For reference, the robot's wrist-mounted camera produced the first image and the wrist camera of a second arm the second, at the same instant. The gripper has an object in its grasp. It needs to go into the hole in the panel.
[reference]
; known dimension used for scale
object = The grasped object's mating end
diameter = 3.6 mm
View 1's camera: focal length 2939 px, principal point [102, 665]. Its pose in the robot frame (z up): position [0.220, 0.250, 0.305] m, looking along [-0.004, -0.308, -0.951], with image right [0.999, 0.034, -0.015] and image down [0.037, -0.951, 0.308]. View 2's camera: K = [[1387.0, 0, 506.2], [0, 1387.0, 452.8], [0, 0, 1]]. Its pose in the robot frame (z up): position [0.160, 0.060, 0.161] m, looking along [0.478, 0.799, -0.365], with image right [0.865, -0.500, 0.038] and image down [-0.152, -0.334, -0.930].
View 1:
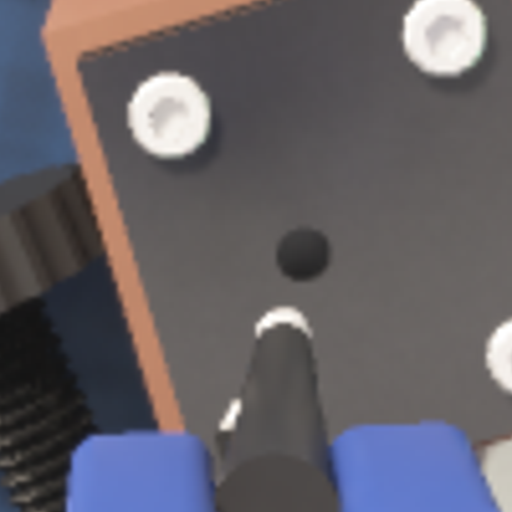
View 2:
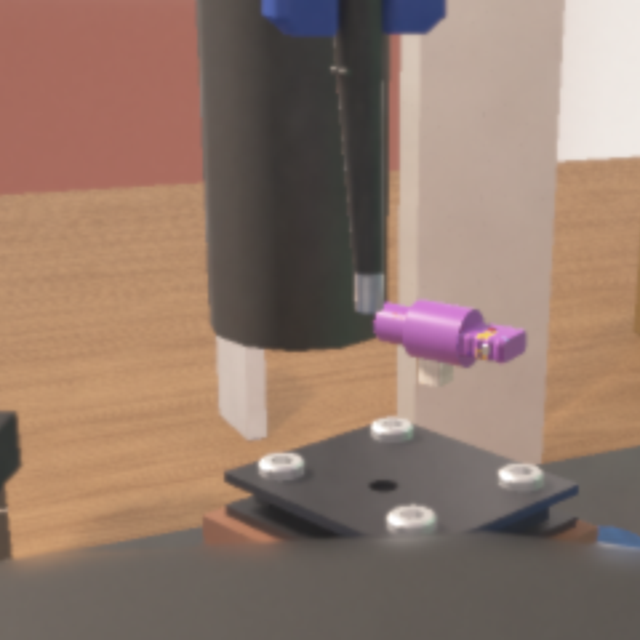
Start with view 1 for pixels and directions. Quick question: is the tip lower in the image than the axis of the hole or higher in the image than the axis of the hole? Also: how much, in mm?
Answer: lower, 1.0 mm
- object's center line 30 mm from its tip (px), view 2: [359, 58]
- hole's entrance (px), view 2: [383, 485]
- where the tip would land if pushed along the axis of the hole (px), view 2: [369, 491]
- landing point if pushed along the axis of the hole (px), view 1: [269, 268]
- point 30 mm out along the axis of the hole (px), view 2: [385, 262]
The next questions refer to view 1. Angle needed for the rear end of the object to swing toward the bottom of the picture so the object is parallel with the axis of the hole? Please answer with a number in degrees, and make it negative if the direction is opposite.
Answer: 0
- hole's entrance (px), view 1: [304, 255]
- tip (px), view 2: [370, 309]
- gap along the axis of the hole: 24.5 mm
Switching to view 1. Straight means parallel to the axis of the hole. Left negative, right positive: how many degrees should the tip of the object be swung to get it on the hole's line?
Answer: -3°
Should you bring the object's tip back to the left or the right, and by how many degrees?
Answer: The left, 3°
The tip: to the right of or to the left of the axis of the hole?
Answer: left
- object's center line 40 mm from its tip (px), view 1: [276, 490]
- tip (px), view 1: [283, 334]
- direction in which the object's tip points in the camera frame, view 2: [0.00, 0.92, 0.39]
